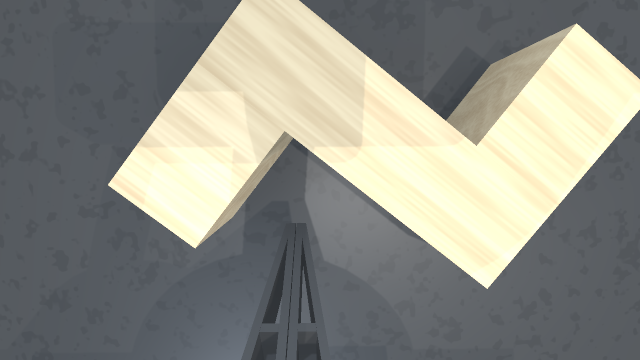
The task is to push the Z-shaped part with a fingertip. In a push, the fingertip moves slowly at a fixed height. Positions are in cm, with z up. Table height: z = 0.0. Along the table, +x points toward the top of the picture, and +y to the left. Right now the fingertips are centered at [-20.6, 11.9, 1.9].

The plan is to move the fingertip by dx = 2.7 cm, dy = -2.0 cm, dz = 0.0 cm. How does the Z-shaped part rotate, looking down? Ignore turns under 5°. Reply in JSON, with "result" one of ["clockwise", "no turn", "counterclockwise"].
{"result": "no turn"}
